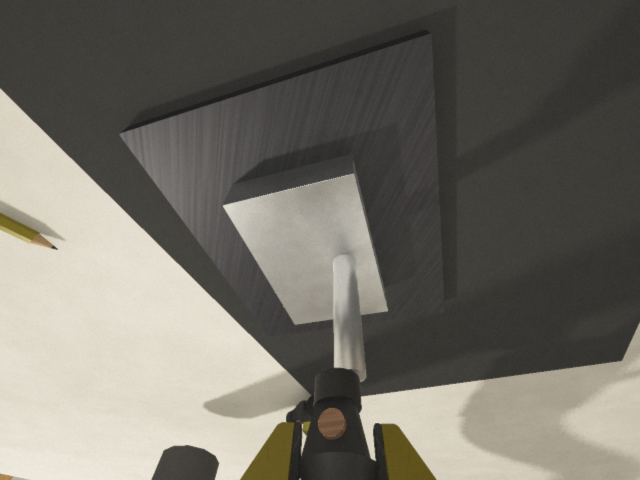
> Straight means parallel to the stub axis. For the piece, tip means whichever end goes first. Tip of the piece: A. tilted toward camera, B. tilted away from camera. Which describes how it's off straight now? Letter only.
B
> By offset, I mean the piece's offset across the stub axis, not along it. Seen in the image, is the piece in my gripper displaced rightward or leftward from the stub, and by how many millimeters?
Leftward, 4.5 mm
